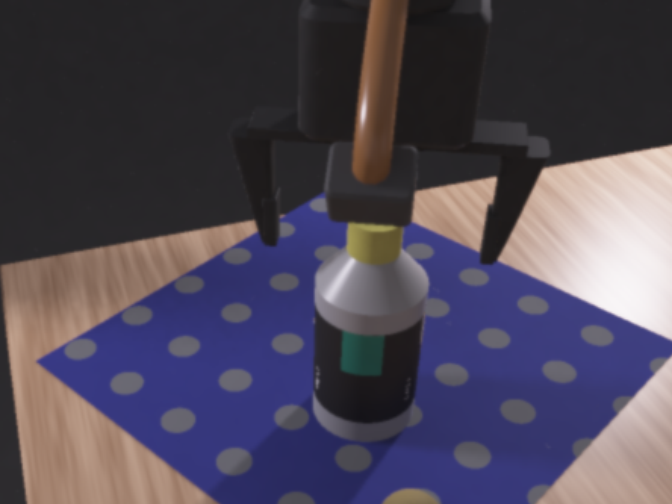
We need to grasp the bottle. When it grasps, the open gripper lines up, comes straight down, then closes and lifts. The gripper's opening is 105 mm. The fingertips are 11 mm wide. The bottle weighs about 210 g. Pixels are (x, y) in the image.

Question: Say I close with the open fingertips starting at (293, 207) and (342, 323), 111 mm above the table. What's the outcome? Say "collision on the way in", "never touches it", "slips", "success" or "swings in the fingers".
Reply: never touches it
